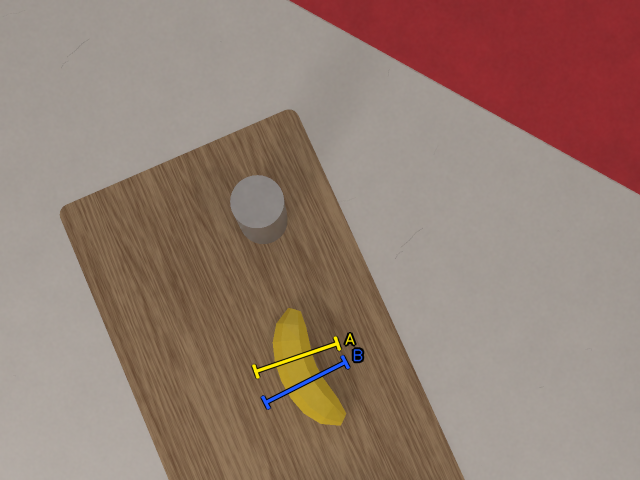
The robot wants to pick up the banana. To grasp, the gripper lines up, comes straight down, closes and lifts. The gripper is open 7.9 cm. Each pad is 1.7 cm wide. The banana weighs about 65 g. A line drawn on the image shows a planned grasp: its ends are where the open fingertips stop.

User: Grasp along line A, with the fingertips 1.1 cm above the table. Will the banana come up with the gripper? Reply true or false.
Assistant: true

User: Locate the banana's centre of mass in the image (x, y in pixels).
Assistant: (303, 371)
